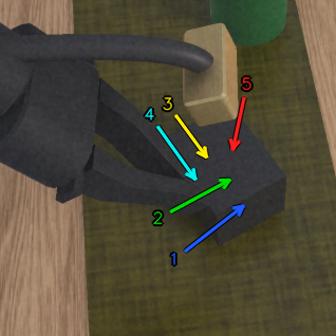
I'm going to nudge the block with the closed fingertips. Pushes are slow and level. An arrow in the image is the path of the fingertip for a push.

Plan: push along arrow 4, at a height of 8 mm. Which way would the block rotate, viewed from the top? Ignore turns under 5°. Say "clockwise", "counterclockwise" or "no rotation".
counterclockwise
